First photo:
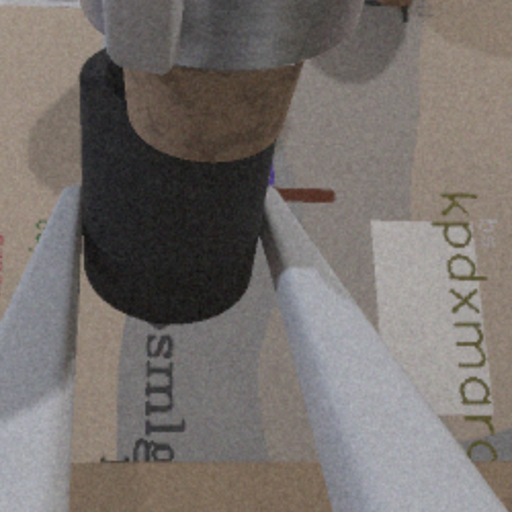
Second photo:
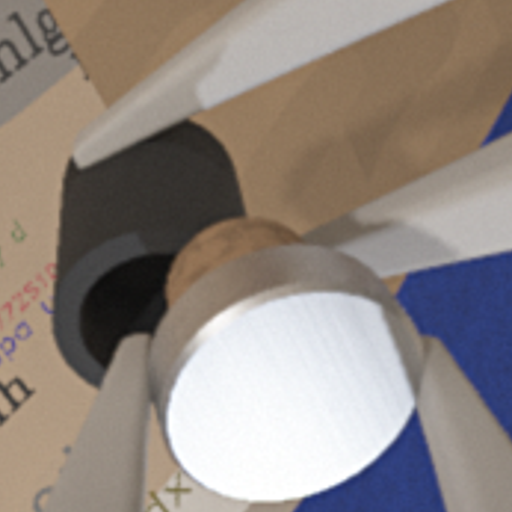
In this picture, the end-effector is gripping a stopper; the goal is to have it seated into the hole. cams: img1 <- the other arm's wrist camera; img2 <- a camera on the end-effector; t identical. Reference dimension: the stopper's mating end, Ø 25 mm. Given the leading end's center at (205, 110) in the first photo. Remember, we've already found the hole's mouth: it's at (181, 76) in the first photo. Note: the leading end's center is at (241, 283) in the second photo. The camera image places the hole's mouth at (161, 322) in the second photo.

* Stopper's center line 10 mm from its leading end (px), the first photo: (211, 51)
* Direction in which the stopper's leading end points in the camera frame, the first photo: [0.01, 0.74, 0.67]
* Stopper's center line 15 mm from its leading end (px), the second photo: (268, 341)
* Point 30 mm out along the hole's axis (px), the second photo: (173, 461)
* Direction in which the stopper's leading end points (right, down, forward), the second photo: [-0.23, -0.53, 0.81]
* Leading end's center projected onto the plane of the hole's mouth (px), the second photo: (239, 277)
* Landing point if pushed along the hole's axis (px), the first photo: (204, 120)

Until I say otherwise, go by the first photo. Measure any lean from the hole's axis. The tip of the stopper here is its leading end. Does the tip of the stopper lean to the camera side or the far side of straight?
It leans to the far side, by 8°.

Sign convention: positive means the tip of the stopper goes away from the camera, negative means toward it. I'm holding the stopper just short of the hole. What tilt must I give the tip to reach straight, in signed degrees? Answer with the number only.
-8

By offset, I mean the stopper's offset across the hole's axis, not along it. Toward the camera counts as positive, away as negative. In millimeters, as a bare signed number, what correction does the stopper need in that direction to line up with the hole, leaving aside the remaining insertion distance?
-13.8

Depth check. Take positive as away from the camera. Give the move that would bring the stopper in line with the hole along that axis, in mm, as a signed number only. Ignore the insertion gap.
+13.8

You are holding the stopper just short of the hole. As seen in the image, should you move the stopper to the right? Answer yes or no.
No

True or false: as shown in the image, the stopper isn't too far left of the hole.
True
